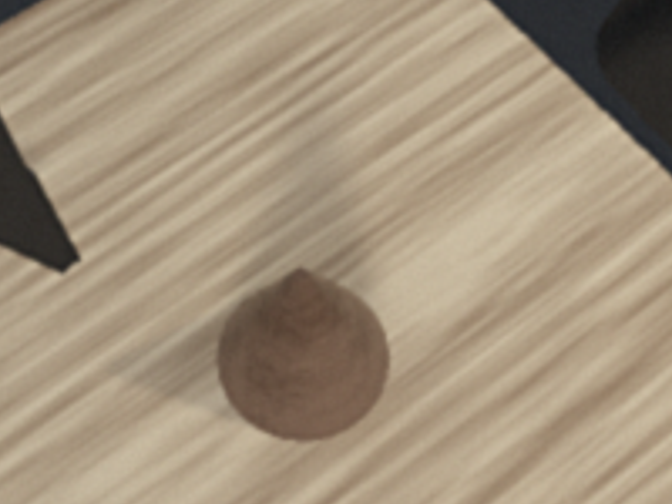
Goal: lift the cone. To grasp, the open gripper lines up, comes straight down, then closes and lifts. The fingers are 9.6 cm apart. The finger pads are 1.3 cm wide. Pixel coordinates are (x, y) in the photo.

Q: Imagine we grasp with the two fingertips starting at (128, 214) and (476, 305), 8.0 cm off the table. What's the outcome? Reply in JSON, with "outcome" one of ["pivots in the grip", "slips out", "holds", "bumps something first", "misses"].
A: {"outcome": "misses"}
